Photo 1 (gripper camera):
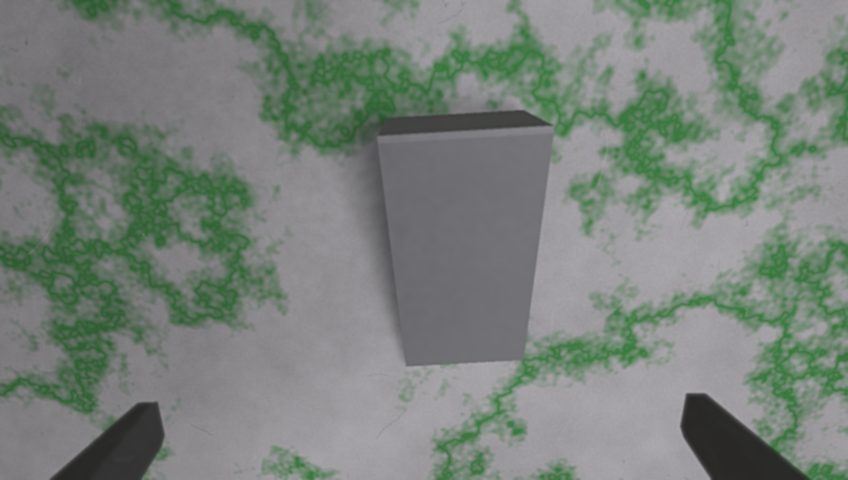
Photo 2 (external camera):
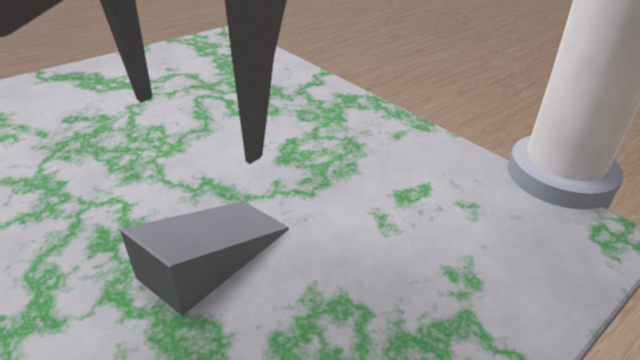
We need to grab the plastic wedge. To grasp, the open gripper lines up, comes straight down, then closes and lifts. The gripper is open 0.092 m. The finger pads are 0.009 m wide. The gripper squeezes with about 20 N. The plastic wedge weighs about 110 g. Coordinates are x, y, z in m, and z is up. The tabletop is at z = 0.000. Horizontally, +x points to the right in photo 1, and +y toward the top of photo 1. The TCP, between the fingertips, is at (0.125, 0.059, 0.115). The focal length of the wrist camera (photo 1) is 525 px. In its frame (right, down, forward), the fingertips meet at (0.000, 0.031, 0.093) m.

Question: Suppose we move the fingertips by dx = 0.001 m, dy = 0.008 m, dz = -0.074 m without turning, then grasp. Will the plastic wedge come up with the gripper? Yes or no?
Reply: No
